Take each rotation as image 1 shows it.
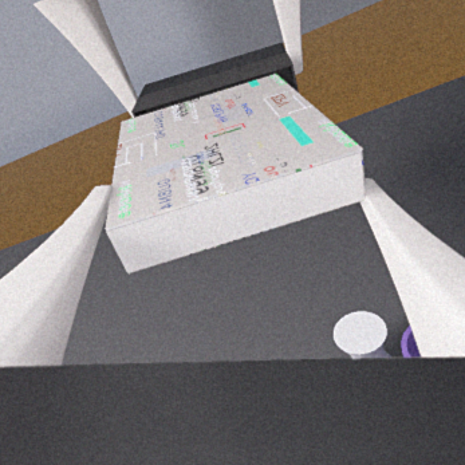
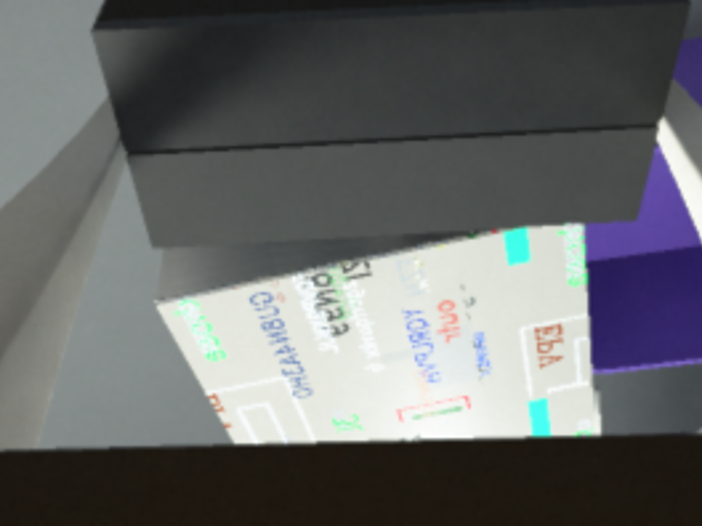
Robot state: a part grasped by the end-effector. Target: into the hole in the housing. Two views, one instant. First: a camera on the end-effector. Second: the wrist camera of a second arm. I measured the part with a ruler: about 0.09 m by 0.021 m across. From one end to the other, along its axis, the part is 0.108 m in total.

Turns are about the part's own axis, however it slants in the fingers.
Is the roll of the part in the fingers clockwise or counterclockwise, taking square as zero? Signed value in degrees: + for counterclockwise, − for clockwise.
13
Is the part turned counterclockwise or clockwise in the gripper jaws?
Counterclockwise
